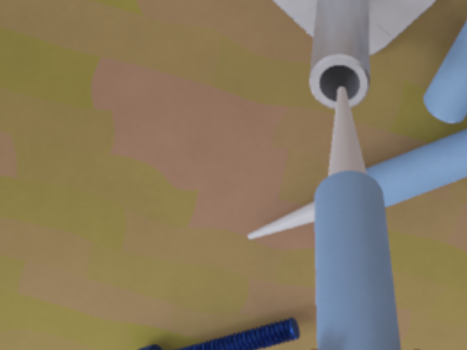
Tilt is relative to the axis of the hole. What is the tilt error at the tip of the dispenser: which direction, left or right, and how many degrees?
Left, 3.0°
